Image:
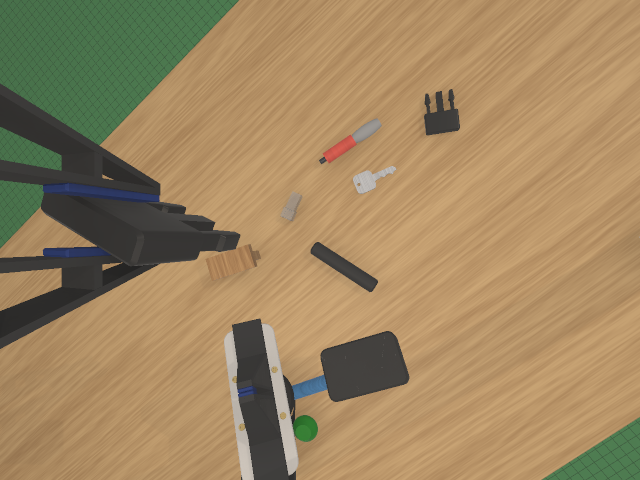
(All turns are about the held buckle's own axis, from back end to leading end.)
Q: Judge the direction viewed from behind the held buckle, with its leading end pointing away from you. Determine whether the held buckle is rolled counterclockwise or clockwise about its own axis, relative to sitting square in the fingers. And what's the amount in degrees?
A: clockwise, 23°
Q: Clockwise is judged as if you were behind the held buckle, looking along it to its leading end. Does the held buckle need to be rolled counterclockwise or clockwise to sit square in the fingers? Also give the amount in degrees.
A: counterclockwise, 23°
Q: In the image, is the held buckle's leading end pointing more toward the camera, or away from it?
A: away
